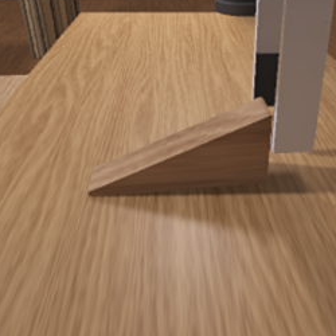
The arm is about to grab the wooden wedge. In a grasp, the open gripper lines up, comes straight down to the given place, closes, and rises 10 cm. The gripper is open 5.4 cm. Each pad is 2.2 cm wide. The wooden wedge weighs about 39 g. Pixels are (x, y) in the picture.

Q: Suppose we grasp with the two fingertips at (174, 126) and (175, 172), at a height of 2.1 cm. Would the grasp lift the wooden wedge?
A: Yes.
